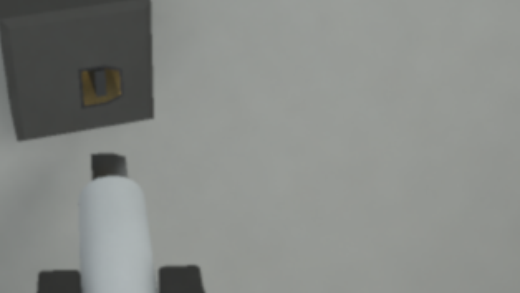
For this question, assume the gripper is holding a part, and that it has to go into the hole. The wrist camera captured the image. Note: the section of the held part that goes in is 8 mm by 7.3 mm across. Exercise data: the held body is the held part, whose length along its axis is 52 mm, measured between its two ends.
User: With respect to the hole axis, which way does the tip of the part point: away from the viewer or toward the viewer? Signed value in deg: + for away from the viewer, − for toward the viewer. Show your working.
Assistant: Tip at [108, 168]
30 mm back along its center line: [116, 261]
If it were straight, that would be at [142, 267]
The difference has a component of 13.0 px toward the viewer
At about 3.76 px/mm, that's 13.0 / 3.76 = 3.5 mm
Its tail end leans asin(3.5 / 30) = 7° that way, so its tip points away from the viewer
Final answer: 7
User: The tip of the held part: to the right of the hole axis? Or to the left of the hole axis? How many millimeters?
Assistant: left, 4.3 mm
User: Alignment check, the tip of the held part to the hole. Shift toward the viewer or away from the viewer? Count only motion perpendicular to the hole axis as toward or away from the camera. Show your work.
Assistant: Tip at [108, 168], hole at [101, 85]
Gap along the axis ≈ 8.2 mm
Pushed straight in, it lands at [100, 144]
Its miss has a component of 55.4 px away from the viewer
Scale that way ≈ 3.74 px/mm
Offset = 55.4 / 3.74 = 14.8 mm
Final answer: toward
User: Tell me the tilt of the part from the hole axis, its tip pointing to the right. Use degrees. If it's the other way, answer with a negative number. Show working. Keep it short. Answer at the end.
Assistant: Tip at [108, 168]
30 mm back along its center line: [116, 261]
If it were straight, that would be at [142, 267]
The difference has a component of 22.1 px to the left
At about 5.44 px/mm, that's 22.1 / 5.44 = 4.1 mm
Its tail end leans asin(4.1 / 30) = 8° that way, so its tip points to the right
Final answer: 8
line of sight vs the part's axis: 35 degrees
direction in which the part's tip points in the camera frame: [-0.07, -0.54, 0.84]
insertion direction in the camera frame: [-0.22, -0.59, 0.78]
